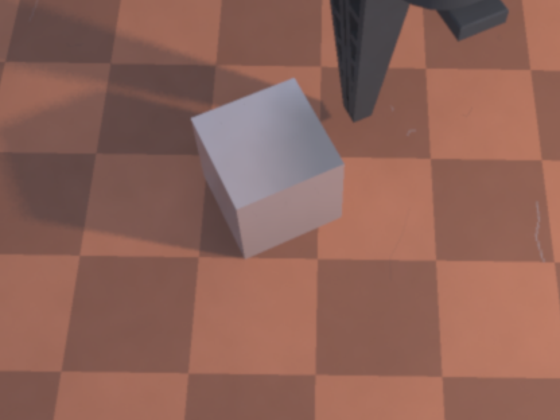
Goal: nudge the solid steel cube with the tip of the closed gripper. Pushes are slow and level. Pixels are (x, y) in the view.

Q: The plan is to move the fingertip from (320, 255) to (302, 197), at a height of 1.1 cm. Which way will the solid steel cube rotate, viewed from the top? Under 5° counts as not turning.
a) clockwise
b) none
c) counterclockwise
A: c
